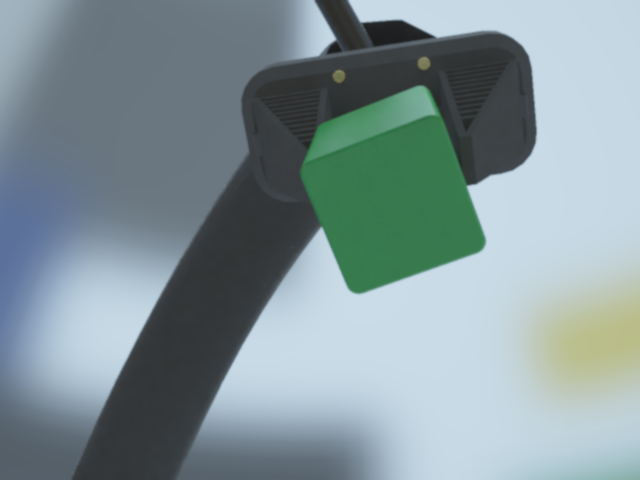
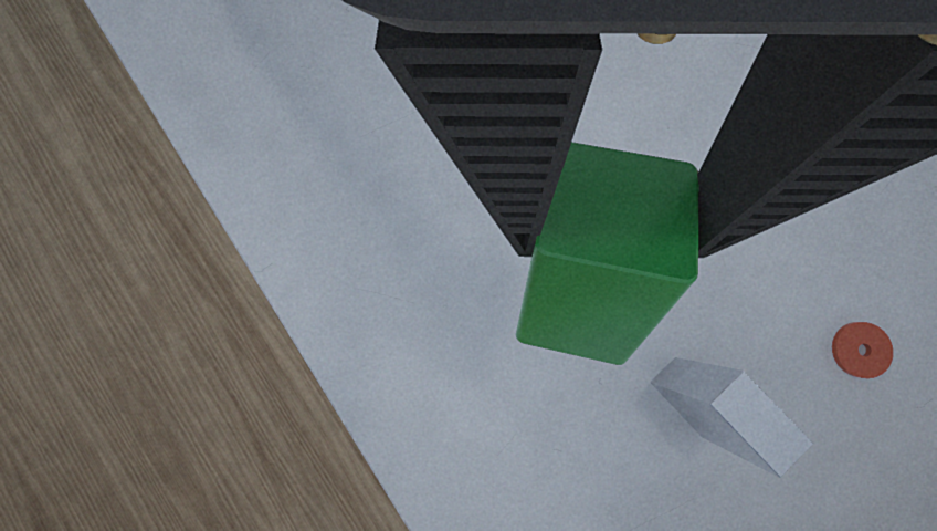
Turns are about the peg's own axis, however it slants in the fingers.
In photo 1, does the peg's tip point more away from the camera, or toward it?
toward
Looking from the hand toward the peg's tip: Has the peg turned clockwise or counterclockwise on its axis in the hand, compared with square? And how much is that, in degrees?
clockwise, 13 degrees
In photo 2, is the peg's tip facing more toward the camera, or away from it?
away
